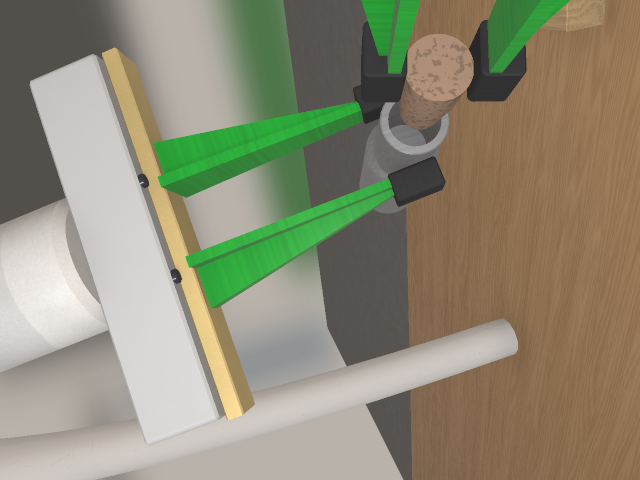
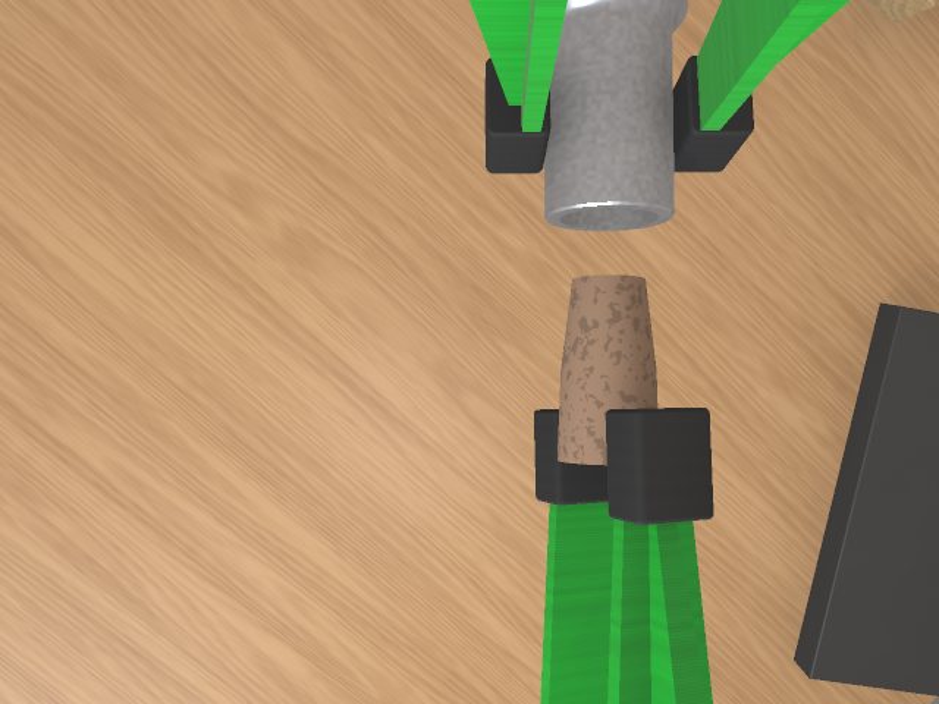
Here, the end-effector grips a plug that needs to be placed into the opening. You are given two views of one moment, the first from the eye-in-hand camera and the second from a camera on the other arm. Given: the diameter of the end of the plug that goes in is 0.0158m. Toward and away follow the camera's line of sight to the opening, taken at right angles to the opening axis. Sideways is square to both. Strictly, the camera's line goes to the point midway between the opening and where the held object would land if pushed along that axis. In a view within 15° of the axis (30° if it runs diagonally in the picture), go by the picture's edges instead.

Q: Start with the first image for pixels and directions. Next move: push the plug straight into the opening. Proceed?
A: Yes. It's lined up and straight, so slide it straight in.
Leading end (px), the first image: (420, 109)
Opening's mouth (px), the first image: (414, 120)
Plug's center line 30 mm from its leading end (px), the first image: (438, 67)
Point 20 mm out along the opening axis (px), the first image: (424, 96)
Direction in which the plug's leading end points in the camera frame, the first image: [0.01, 0.11, 0.99]
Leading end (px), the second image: (608, 280)
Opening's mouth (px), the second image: (608, 219)
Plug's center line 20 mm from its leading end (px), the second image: (608, 399)
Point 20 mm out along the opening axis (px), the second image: (609, 337)
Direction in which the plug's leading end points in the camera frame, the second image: [0.01, -1.00, 0.06]
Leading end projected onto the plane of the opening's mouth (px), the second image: (608, 219)
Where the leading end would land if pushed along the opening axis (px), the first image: (415, 120)

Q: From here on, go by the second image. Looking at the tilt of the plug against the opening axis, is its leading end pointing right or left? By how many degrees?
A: Right, 1°
